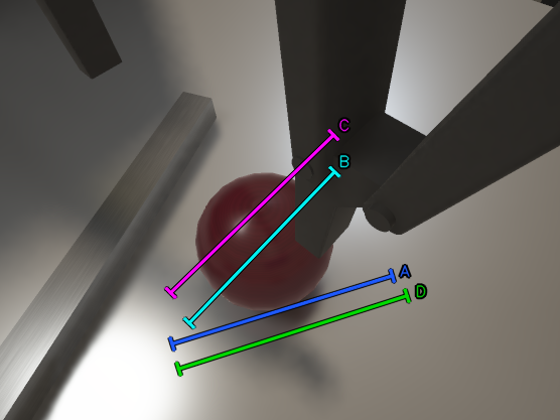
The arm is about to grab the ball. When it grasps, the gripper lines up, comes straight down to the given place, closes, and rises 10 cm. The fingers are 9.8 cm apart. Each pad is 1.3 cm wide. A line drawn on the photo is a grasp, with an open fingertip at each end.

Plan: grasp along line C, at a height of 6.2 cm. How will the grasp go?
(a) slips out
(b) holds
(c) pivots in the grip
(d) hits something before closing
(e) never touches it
a
